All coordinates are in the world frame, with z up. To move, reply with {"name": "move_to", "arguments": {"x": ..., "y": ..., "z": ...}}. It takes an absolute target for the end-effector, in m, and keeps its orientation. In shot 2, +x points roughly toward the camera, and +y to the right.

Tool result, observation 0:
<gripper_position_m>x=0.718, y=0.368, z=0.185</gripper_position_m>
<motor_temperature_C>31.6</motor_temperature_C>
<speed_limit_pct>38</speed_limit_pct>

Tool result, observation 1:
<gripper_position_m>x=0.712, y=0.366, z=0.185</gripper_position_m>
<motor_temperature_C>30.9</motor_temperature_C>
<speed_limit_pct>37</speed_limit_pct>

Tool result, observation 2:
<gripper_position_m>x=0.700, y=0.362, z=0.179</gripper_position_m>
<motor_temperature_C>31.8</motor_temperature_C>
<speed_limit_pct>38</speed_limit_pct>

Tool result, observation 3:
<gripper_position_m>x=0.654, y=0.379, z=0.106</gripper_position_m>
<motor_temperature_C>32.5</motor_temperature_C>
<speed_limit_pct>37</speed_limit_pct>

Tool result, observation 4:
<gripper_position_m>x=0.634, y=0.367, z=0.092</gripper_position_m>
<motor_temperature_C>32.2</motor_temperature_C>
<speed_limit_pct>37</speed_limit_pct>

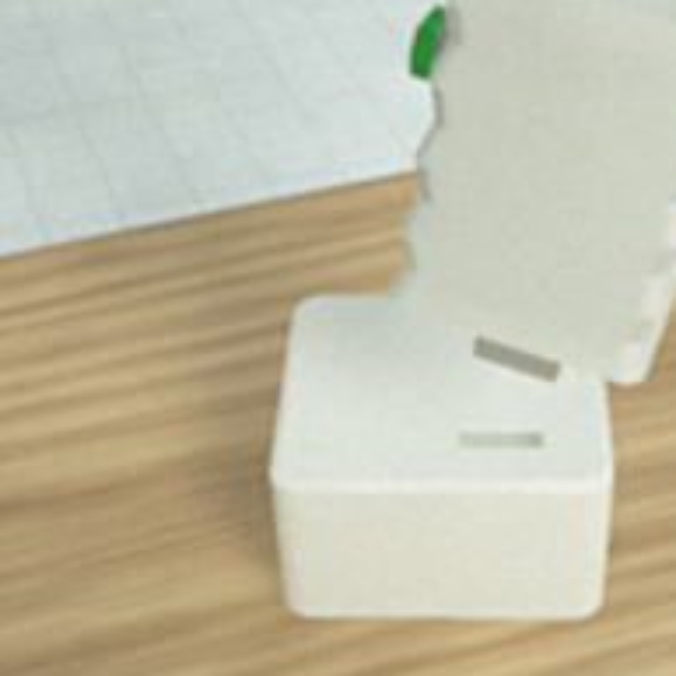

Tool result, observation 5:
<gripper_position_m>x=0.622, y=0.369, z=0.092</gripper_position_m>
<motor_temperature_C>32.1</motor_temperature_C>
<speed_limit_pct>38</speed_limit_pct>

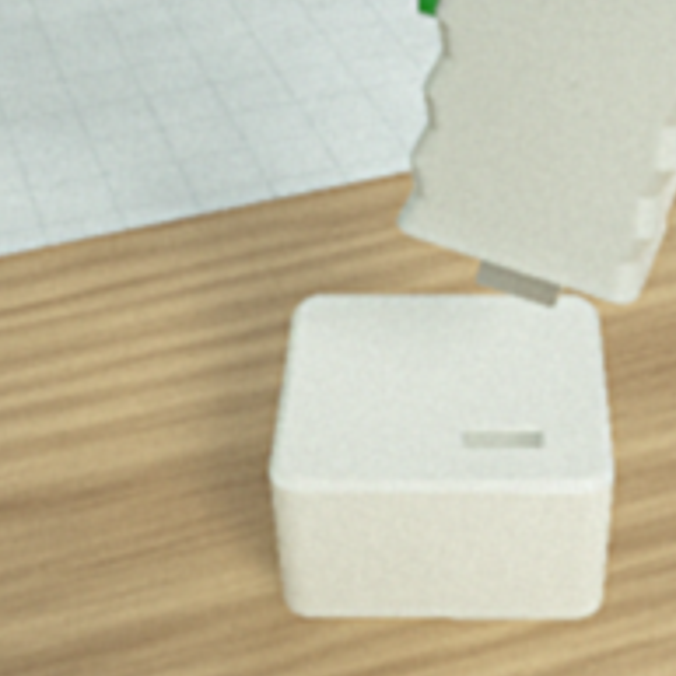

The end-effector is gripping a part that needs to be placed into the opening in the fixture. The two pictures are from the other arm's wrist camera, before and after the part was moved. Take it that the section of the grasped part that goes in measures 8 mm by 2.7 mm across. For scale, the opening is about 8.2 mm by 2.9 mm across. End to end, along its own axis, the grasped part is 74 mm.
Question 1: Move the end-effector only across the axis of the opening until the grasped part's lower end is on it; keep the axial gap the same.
{"name": "move_to", "arguments": {"x": 0.620, "y": 0.368, "z": 0.092}}
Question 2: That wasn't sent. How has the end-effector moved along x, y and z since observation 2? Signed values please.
x=-0.078, y=0.007, z=-0.087
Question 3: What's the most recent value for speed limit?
38%
